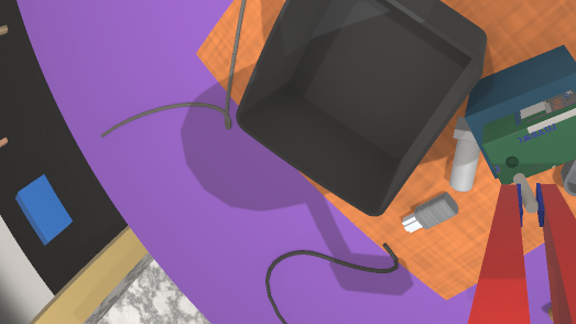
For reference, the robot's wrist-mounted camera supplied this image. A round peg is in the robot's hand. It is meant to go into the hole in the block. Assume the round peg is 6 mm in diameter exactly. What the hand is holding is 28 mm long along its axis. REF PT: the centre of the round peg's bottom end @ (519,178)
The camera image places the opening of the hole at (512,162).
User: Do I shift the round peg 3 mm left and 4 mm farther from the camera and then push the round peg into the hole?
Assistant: No. That move goes the wrong way. Swing the round peg's rear end 9 deg left and 3 deg farther from the camera, pivoting on its tip. Move the round peg 3 mm left and 4 mm closer to the camera. Then push it straight in.
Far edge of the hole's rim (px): (512,168)
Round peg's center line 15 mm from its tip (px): (525,193)
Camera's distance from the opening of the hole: 21.4 cm
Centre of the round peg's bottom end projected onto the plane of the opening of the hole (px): (518,168)
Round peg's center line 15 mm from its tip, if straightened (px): (520,195)
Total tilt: 10 deg
